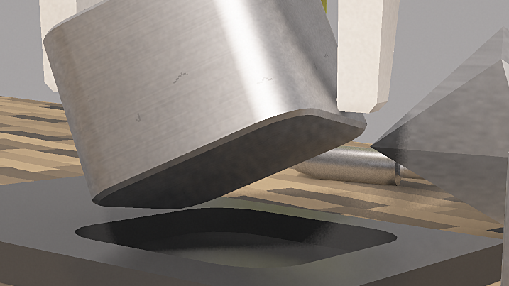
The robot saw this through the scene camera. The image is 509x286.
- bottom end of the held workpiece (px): (237, 166)
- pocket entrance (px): (238, 233)
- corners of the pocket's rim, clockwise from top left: (49, 231), (219, 204), (417, 235), (265, 273)
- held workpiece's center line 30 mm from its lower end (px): (185, 15)
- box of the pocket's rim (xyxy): [49, 204, 417, 273]
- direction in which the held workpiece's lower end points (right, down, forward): [0.33, 0.92, -0.23]
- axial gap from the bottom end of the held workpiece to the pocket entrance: 12.3 mm
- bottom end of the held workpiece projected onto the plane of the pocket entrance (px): (234, 234)
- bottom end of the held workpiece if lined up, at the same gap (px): (241, 165)

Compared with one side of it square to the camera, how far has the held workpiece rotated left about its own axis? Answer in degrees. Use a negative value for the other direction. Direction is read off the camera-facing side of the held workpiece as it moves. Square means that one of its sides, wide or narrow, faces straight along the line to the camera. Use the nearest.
21

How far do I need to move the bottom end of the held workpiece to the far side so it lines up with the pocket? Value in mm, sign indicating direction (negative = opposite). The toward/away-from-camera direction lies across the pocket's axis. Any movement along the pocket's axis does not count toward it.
1.0

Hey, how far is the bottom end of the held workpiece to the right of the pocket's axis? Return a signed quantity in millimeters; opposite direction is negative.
-0.8

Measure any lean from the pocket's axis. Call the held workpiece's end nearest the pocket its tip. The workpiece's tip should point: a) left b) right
a

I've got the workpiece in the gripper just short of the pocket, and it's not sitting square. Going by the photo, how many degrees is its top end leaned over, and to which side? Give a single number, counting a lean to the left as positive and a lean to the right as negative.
21°

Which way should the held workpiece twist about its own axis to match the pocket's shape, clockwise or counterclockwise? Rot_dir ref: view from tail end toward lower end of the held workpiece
clockwise

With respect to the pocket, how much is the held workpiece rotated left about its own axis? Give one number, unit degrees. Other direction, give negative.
-16

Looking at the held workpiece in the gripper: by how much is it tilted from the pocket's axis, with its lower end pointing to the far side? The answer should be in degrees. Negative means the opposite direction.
-19

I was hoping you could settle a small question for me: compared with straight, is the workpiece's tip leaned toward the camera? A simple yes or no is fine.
Yes
